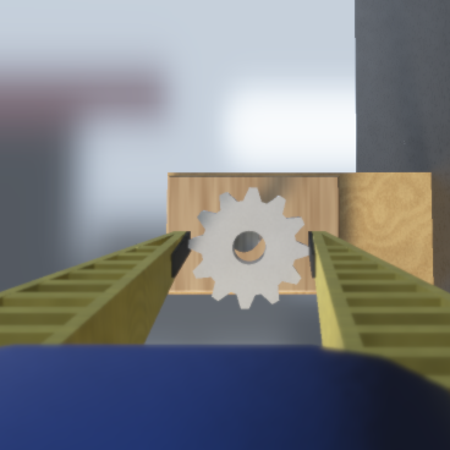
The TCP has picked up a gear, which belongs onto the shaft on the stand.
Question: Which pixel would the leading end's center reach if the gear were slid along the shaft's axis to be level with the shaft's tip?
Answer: [249, 244]
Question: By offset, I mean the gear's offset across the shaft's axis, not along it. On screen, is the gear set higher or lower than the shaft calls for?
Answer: lower
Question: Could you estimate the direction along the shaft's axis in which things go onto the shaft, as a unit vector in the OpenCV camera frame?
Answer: [0.00, 0.08, 1.00]
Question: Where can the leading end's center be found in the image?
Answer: [249, 245]
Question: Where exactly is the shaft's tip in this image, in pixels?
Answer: [244, 236]
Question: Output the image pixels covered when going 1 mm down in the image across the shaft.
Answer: 3.0
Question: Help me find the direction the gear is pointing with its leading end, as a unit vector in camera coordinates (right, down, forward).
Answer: [-0.05, 0.07, 1.00]
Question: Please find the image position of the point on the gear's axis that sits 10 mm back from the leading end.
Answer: [249, 247]
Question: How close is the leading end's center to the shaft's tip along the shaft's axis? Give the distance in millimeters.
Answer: Hard to tell from nearly end-on: roughly 0 to 16 mm. A look from the side would help.
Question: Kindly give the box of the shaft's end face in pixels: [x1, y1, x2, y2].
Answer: [228, 221, 259, 252]
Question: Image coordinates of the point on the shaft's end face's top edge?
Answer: [244, 221]
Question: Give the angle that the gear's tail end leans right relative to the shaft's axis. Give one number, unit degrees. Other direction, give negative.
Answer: 3
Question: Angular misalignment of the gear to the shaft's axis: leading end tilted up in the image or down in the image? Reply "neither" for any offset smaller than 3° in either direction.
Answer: neither
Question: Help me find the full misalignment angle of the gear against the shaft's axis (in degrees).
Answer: 3°
